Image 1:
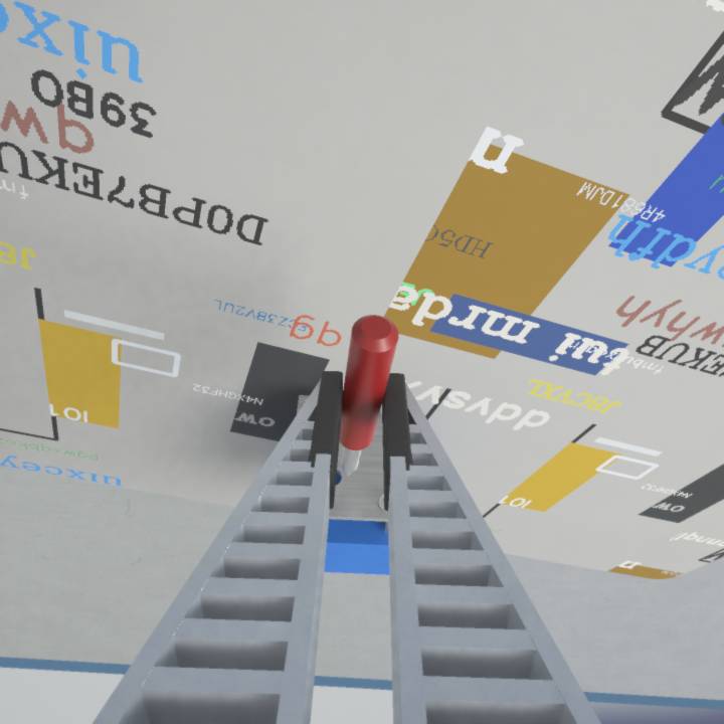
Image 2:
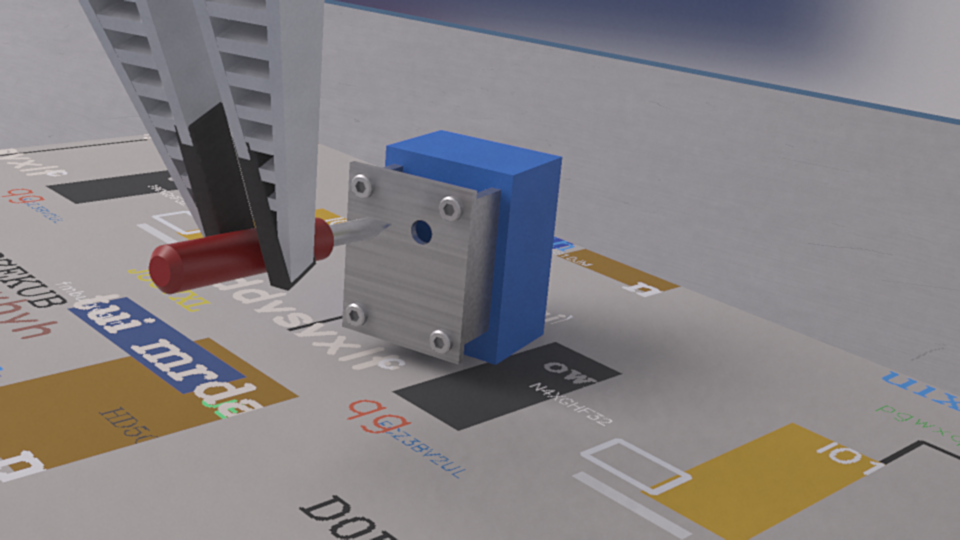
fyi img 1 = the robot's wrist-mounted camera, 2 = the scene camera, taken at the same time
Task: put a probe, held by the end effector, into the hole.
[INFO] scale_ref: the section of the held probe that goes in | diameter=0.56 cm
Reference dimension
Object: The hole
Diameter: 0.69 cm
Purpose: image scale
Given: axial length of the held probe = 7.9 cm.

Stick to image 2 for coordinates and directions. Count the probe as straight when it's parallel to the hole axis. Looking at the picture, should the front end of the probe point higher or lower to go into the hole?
higher
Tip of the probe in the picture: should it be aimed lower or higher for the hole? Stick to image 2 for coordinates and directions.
higher
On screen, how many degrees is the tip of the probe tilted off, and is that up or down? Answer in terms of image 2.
6°, down
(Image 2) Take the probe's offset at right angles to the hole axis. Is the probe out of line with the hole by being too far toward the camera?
No
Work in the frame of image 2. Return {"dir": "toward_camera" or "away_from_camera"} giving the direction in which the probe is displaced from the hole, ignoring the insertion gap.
{"dir": "away_from_camera"}
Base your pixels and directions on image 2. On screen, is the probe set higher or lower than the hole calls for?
higher
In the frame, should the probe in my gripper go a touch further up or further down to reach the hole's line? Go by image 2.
down
